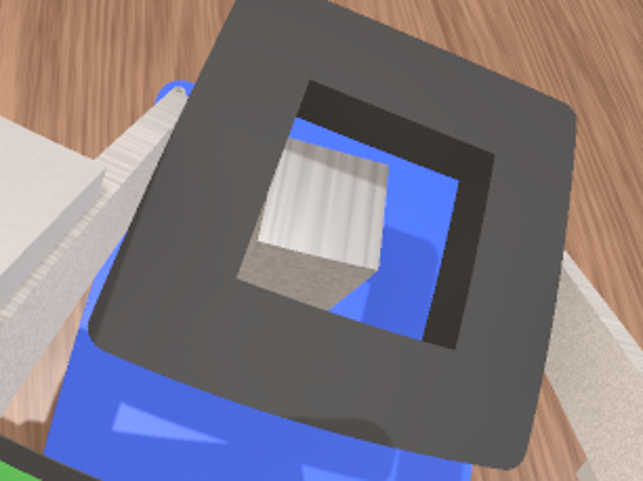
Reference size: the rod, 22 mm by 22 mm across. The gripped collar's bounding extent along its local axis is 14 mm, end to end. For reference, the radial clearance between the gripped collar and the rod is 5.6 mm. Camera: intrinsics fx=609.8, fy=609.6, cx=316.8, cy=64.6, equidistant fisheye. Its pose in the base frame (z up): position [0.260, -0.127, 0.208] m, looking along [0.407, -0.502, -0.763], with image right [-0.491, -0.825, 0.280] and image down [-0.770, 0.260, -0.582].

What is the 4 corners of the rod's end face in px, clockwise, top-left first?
(280, 134), (389, 165), (378, 270), (257, 240)
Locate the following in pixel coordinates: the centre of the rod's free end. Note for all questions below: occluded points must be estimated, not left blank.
(328, 201)
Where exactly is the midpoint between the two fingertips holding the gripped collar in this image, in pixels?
(360, 203)
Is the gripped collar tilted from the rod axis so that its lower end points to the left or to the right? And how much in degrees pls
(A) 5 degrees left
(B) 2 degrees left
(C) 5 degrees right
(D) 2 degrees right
D
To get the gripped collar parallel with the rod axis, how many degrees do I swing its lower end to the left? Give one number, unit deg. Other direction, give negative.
+2
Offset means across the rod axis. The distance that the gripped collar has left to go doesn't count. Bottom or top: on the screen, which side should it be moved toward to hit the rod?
top
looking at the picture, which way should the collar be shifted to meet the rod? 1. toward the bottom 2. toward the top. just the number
2
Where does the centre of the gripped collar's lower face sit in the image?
(352, 233)
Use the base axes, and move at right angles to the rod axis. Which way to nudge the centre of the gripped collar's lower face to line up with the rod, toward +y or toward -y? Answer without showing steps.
-y
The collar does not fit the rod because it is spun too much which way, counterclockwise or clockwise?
clockwise
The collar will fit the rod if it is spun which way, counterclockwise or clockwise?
counterclockwise
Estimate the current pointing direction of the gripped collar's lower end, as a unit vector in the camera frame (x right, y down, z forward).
[-0.25, 0.48, 0.84]
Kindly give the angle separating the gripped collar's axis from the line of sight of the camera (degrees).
22 degrees
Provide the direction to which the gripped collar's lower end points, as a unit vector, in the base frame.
[0.10, -0.09, -0.99]
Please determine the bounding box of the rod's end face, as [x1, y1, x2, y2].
[257, 134, 389, 270]
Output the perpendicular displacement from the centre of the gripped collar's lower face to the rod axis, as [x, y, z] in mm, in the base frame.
[8.6, -2.5, 0.0]
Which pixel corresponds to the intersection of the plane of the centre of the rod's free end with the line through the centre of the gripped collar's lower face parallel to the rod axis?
(340, 246)
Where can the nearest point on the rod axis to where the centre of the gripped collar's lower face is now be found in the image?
(339, 186)
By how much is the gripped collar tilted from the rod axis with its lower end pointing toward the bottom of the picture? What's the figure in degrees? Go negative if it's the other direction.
-7
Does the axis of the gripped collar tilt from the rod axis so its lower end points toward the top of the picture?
Yes
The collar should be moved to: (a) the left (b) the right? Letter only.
a
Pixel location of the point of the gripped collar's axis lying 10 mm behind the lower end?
(372, 218)
